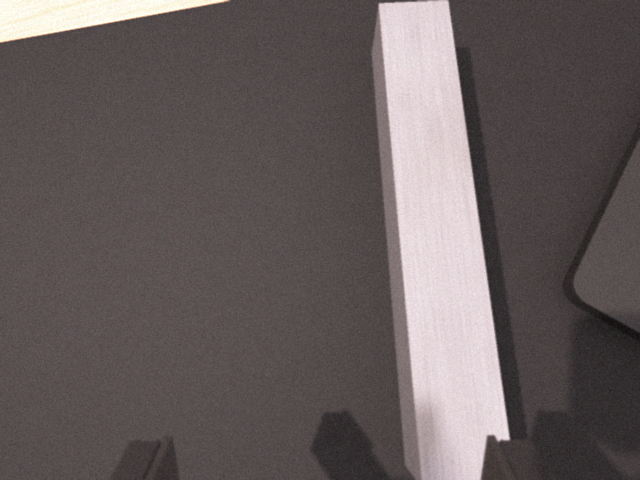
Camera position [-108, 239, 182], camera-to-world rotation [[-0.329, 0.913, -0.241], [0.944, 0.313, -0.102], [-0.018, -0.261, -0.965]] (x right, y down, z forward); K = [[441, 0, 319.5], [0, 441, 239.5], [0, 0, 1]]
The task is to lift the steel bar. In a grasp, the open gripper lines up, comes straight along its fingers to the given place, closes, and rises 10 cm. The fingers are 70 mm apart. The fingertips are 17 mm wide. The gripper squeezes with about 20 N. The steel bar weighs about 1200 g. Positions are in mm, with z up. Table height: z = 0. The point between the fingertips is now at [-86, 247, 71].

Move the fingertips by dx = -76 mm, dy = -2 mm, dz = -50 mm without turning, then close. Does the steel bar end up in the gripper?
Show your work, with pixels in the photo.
Open fingertips: [297, 225] and [480, 223]
Their height above the table: 20 mm
Way in: clear.
The fingers overlap it by 19 mm from their tips.
Width at the pads: 28 mm
Once gripped, the pads press on it head-on.
Weight: about 1200 g
Center of mass: [427, 221]
The pads can hold that.
Answer: Yes.

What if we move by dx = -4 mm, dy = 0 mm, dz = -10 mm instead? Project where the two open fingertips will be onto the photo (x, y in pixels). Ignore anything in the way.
[197, 438] and [471, 437]

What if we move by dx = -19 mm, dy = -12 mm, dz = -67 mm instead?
[226, 362] and [405, 361]

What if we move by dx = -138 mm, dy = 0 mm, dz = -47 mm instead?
[352, 88] and [524, 86]

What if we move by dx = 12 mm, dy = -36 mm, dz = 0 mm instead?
[16, 461] and [317, 460]
